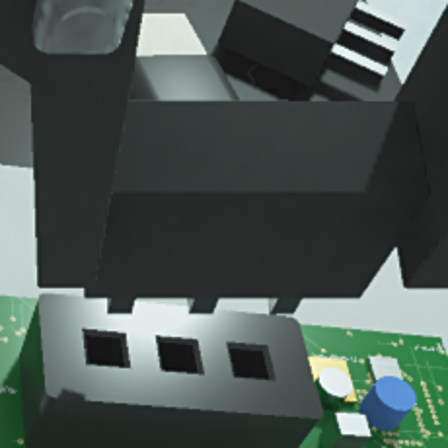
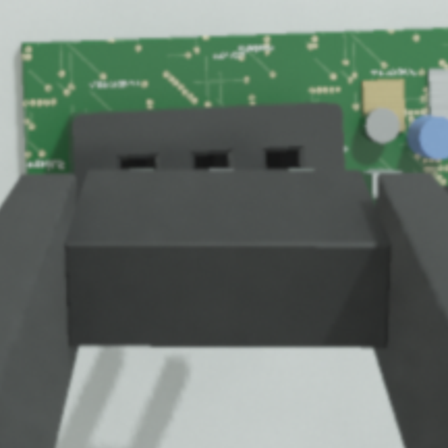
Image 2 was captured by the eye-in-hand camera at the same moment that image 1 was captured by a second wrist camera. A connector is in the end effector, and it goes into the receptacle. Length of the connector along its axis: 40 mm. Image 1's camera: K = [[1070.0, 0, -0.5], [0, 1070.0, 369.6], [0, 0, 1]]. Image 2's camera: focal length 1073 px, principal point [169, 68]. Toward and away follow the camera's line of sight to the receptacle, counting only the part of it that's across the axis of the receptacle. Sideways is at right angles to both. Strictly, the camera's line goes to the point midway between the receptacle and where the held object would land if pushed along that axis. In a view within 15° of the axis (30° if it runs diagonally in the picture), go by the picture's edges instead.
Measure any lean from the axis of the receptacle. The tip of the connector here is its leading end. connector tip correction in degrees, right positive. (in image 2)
-10.2
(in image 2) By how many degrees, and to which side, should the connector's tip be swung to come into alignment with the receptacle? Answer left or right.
10.2 degrees, left
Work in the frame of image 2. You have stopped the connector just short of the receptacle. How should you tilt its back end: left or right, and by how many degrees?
Right, 10.2°
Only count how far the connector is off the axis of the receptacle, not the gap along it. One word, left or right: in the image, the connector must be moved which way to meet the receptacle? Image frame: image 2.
right
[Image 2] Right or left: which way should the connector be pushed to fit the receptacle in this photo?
It should be pushed to the right.
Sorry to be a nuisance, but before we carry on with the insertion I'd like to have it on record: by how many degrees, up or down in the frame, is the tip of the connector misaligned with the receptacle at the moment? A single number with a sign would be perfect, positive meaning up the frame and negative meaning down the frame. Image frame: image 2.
+14.1°
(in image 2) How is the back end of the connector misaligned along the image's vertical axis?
Tilted down
